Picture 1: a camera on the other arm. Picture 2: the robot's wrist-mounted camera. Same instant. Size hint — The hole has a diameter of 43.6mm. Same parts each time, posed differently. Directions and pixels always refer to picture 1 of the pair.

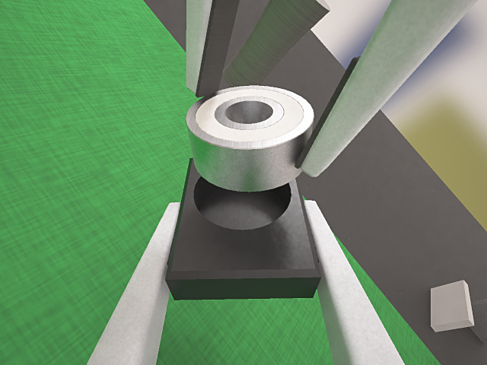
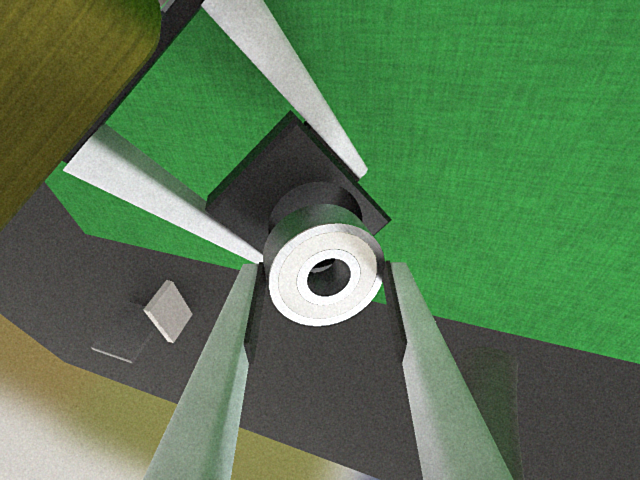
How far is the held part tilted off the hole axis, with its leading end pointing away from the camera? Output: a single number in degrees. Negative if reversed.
-2

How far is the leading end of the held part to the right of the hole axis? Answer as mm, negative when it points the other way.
3

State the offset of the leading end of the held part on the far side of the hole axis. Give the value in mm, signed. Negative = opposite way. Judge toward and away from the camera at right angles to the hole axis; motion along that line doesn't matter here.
-3

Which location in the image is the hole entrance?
(242, 189)

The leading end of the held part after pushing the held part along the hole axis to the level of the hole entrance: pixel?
(249, 194)

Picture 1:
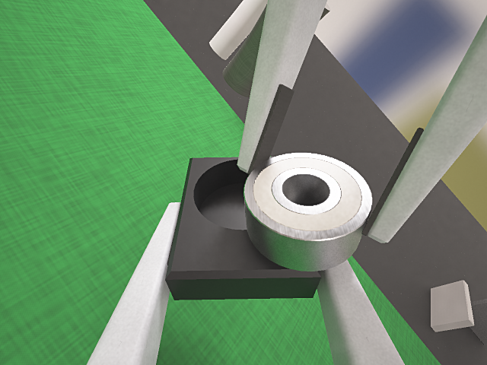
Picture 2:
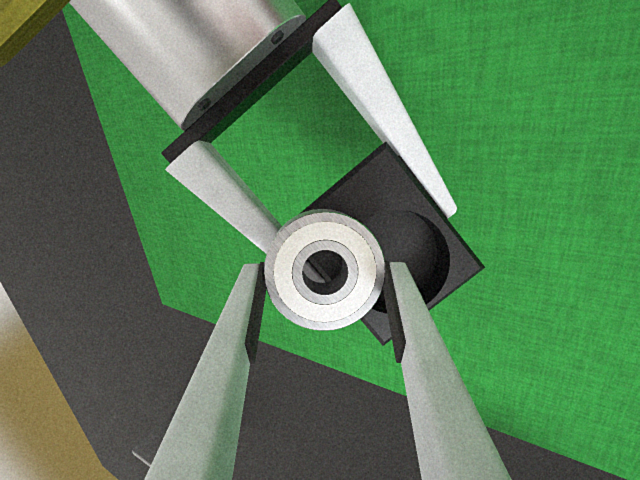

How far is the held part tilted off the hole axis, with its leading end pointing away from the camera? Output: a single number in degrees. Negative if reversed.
-2

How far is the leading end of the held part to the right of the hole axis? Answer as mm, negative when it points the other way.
26

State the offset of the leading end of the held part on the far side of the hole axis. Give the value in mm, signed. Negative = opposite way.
-16

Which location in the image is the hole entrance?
(242, 189)

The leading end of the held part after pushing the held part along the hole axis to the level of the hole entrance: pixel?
(300, 225)
